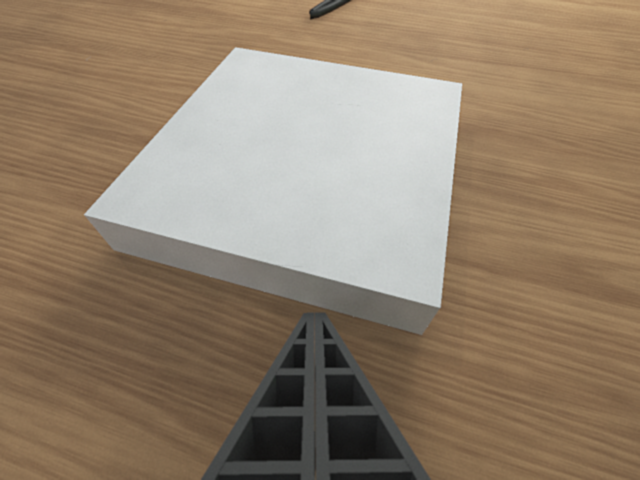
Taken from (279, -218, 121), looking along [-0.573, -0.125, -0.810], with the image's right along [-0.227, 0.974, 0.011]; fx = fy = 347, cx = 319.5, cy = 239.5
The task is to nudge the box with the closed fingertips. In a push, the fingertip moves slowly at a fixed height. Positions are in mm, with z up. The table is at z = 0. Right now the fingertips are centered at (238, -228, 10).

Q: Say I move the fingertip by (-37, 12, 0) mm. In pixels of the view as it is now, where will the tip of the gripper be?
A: (367, 250)

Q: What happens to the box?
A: It slides, and turns counterclockwise by about 15° (seen from above).
